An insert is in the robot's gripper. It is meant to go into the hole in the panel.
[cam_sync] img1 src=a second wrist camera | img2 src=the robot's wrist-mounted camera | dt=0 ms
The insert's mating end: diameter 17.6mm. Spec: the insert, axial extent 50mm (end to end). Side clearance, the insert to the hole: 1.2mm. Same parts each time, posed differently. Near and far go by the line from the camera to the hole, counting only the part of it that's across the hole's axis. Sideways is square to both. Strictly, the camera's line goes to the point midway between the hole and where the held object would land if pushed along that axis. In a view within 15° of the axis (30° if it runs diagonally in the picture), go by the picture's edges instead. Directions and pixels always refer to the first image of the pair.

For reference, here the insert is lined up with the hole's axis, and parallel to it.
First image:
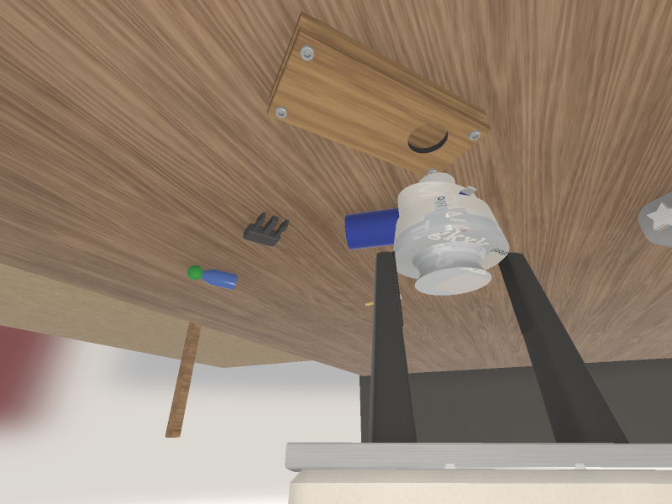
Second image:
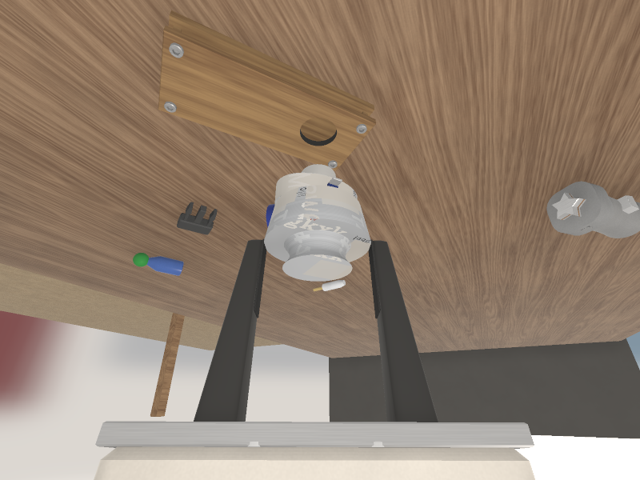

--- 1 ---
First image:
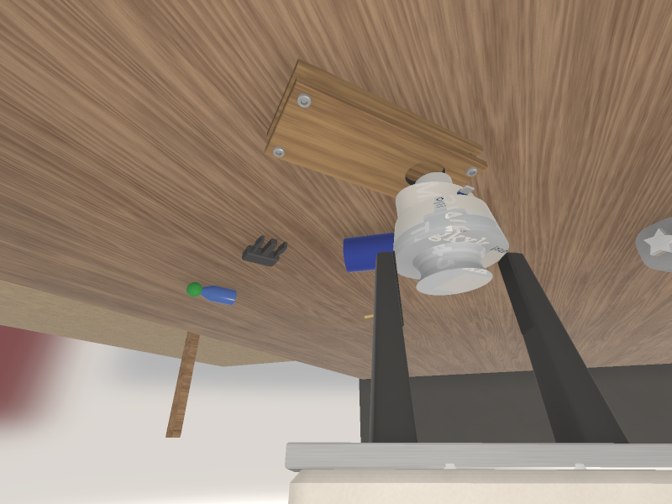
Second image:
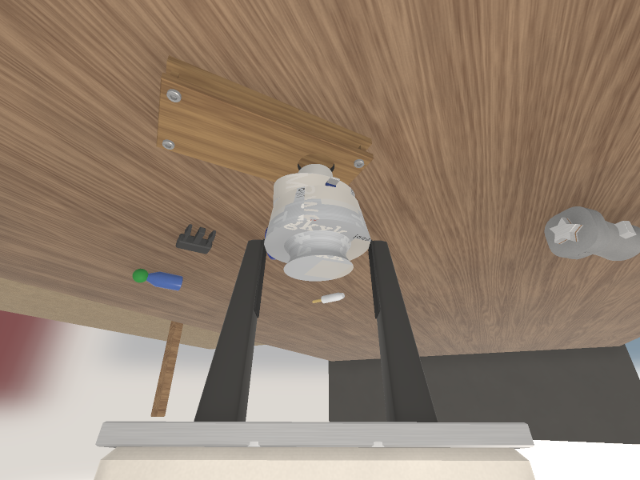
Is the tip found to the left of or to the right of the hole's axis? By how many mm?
2.7 mm right
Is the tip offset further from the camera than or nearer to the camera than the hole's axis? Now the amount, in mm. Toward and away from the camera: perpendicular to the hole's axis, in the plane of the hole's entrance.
9.0 mm nearer

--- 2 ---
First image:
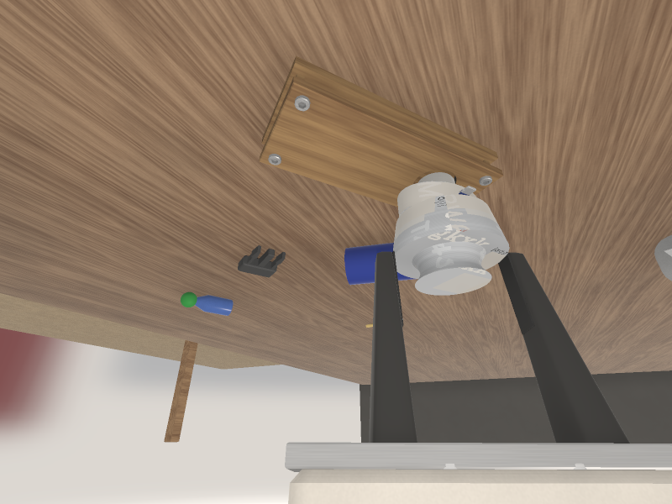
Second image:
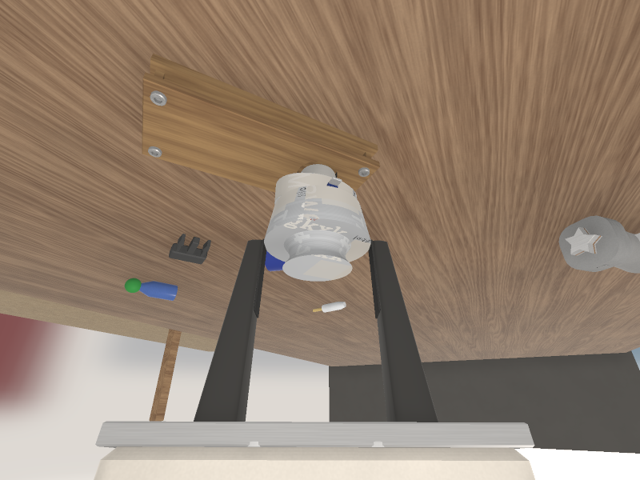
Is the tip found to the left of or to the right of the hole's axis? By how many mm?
0.3 mm right

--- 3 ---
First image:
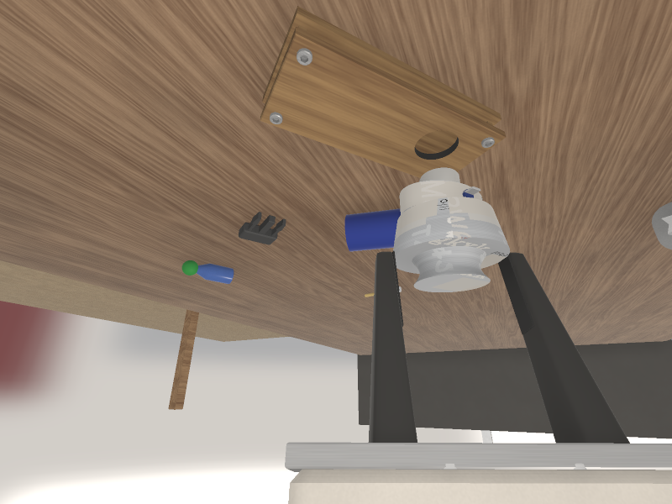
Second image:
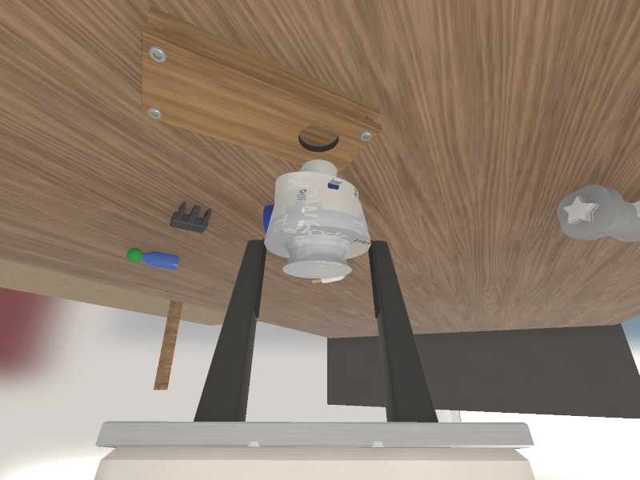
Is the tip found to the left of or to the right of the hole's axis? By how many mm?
0.9 mm left
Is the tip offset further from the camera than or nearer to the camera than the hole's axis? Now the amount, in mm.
2.7 mm further
